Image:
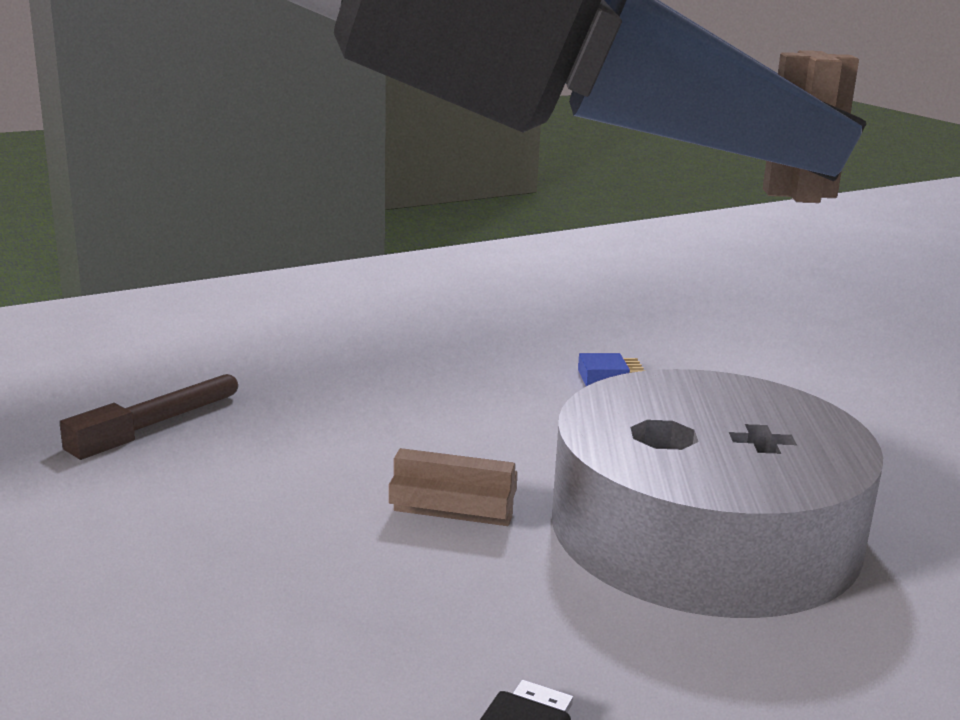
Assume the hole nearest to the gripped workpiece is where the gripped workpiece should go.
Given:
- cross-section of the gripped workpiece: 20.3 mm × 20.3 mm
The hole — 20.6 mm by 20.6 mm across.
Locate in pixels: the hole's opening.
[762, 438]
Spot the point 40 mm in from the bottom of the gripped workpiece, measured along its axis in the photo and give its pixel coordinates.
[819, 55]
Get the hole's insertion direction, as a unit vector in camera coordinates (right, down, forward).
[-0.04, 0.92, 0.39]
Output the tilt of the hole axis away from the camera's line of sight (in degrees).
65°
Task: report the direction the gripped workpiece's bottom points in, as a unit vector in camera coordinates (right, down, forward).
[-0.03, 0.92, 0.38]
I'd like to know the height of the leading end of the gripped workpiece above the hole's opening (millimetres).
80.4 mm
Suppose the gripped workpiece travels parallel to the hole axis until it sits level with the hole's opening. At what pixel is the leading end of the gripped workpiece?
[762, 438]
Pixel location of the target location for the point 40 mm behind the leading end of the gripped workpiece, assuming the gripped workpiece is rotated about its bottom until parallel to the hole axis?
[820, 55]
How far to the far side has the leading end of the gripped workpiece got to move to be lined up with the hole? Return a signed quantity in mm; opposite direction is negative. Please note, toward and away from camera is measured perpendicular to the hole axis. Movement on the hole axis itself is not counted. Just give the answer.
0.1
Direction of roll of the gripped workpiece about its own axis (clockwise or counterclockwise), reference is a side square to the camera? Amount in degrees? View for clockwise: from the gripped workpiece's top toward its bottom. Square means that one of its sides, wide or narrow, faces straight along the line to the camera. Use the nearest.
counterclockwise, 15°
